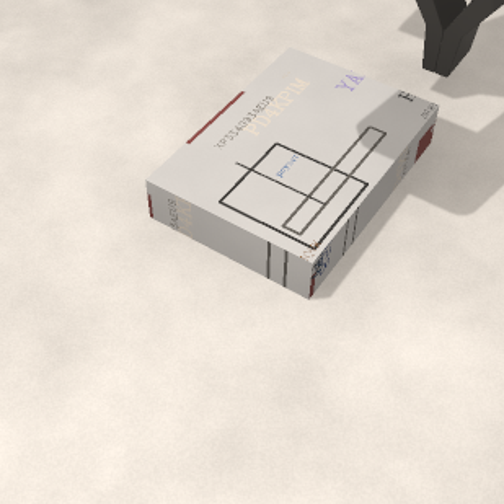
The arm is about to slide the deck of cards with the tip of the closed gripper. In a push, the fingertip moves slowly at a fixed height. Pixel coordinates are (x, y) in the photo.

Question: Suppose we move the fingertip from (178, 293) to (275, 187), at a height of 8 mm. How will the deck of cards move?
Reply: It slides along with almost no turn.
